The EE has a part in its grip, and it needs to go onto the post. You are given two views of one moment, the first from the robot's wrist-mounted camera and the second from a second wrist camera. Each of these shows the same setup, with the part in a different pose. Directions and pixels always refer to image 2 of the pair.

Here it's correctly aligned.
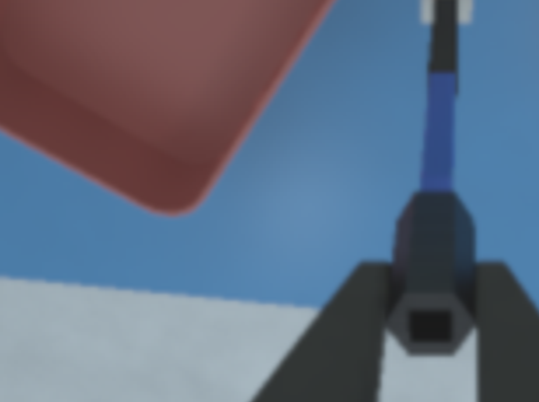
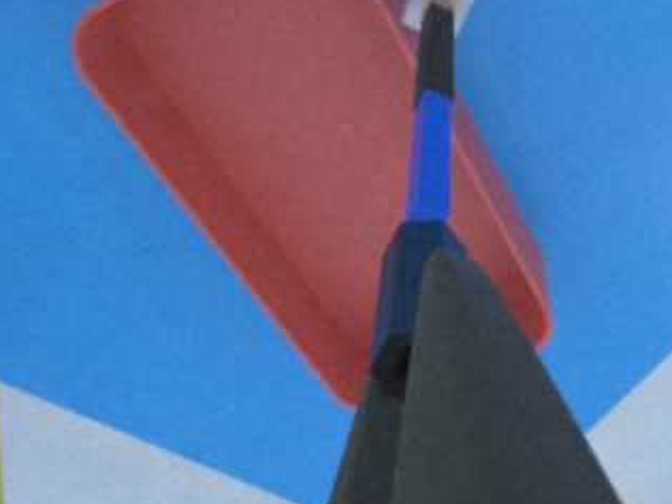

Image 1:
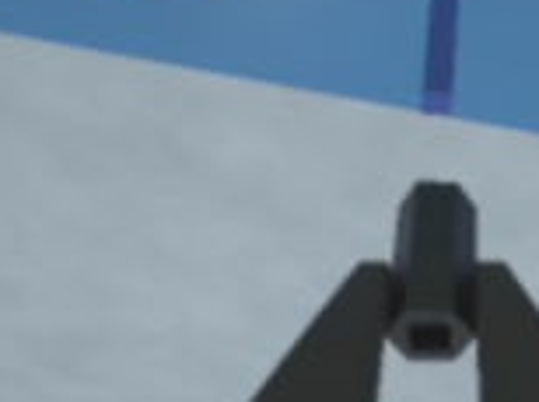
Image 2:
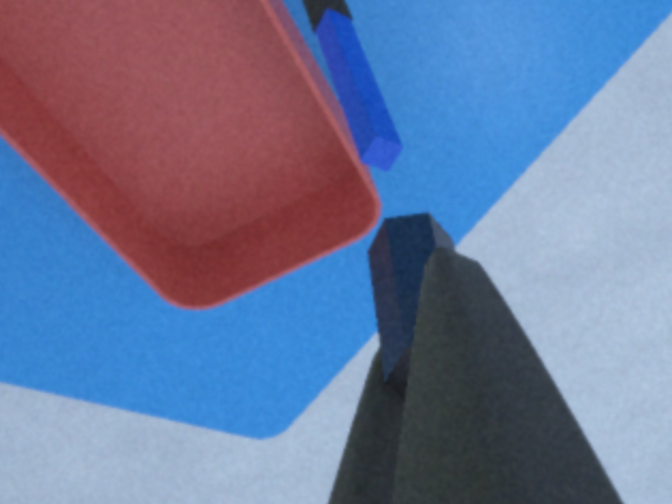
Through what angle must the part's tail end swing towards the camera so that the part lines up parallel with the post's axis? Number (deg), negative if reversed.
-6

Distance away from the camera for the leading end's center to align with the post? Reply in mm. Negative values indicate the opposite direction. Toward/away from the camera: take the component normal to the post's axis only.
3

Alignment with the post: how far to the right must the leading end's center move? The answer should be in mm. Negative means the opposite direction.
1
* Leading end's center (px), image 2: (409, 244)
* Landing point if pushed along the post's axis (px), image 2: (372, 143)
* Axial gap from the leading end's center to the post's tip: 29 mm

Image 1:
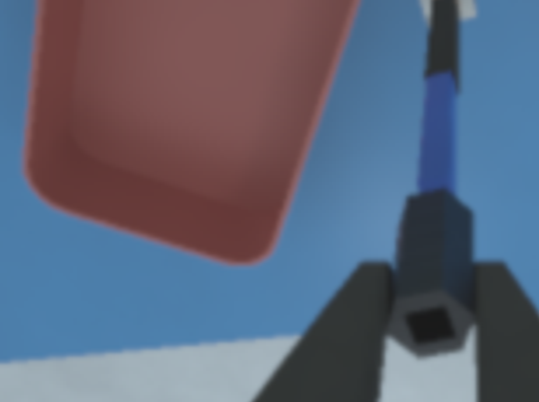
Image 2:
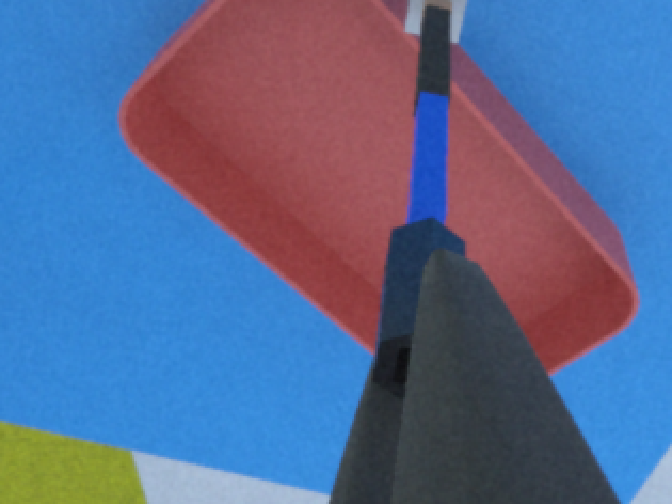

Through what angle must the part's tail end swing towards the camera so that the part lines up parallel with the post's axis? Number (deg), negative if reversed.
0

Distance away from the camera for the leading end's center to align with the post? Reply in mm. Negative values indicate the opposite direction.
0

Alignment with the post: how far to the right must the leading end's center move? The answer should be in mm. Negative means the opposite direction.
0
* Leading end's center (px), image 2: (424, 252)
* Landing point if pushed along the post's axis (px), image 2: (426, 224)
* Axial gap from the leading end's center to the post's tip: 9 mm

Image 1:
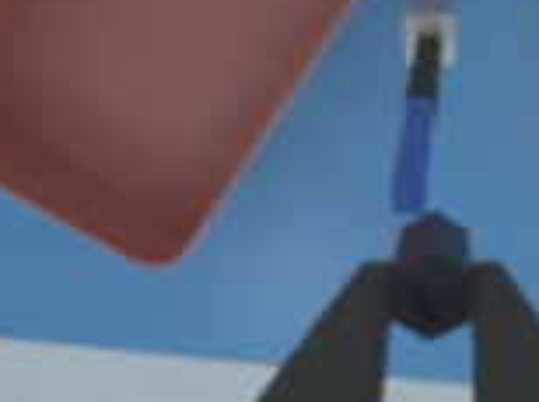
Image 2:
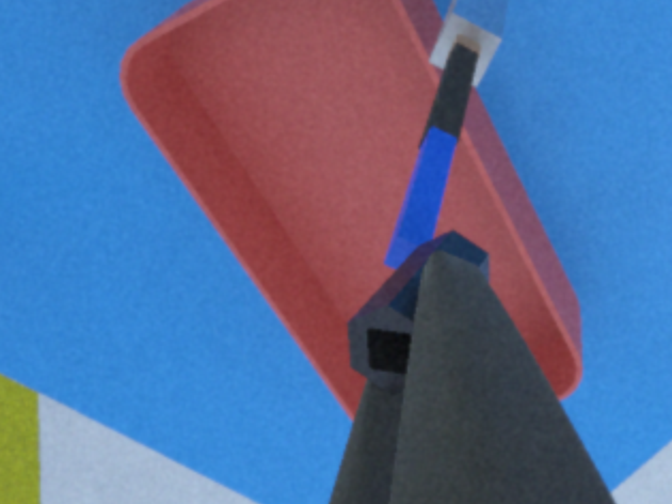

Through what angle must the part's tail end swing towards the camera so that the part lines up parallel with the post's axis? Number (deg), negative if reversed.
-4

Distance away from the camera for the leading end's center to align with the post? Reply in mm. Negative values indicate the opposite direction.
3

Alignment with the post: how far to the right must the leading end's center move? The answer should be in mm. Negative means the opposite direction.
-8
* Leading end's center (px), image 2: (454, 268)
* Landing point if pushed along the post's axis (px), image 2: (456, 255)
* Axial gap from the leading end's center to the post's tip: 4 mm

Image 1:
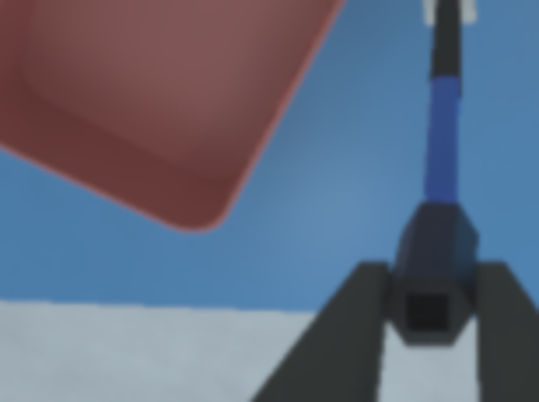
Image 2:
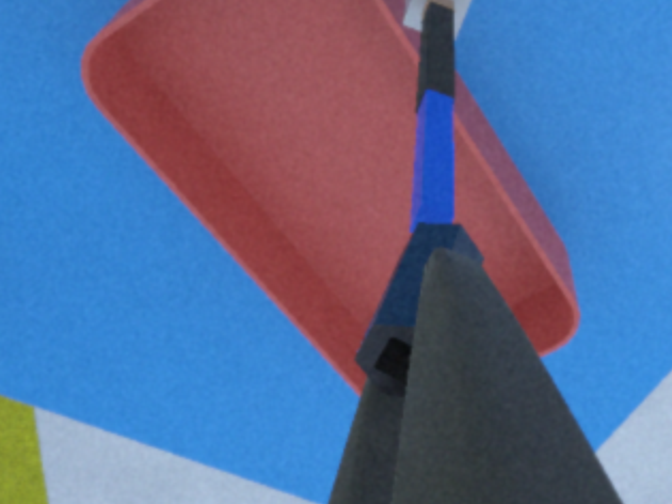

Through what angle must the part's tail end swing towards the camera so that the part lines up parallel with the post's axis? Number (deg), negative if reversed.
-2

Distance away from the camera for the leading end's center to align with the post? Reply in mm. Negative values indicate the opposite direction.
-1

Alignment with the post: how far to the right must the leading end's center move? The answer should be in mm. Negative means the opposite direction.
-2
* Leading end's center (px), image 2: (442, 255)
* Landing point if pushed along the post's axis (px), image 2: (442, 228)
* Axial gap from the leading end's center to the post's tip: 9 mm

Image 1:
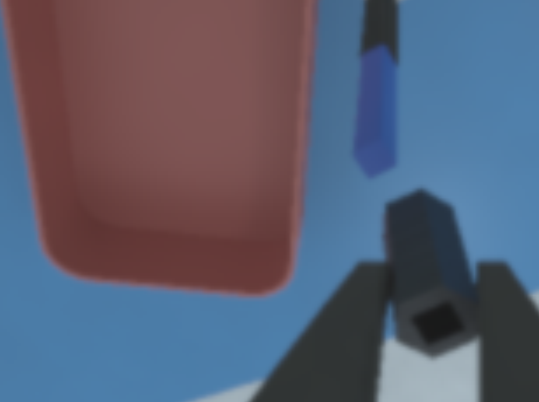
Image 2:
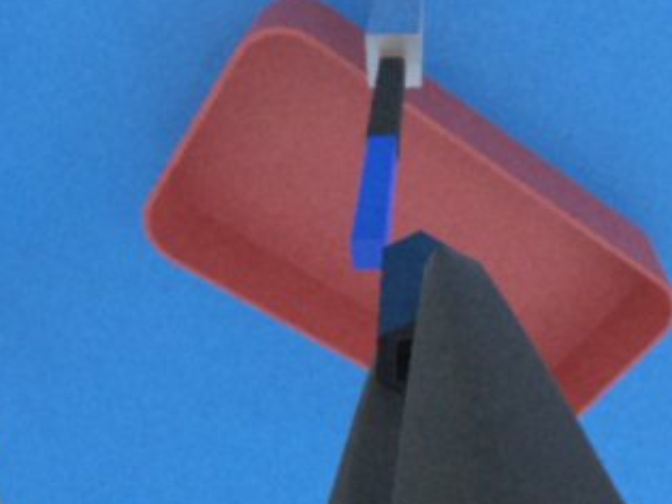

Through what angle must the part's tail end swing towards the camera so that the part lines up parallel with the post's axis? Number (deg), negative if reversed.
-5

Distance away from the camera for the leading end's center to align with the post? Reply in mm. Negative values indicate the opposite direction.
5

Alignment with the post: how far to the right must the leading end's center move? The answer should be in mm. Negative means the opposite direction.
-9
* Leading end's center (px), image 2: (418, 268)
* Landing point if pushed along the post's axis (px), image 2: (419, 236)
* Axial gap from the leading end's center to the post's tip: 11 mm
